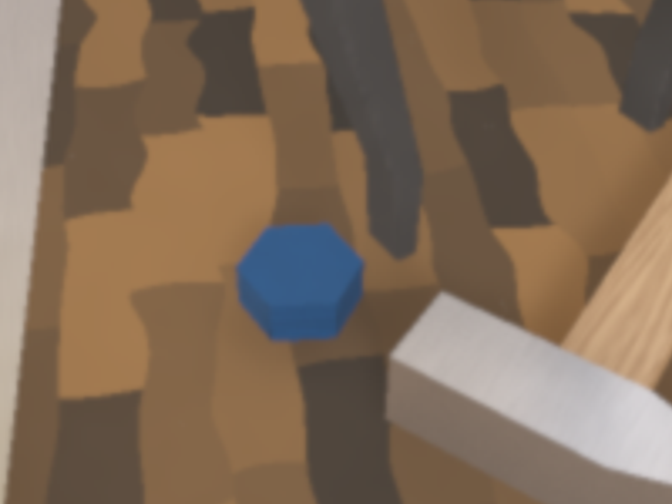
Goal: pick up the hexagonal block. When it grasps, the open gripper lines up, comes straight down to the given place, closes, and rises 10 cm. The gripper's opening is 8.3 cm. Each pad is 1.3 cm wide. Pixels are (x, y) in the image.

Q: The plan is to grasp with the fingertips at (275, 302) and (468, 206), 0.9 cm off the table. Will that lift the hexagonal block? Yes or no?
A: No
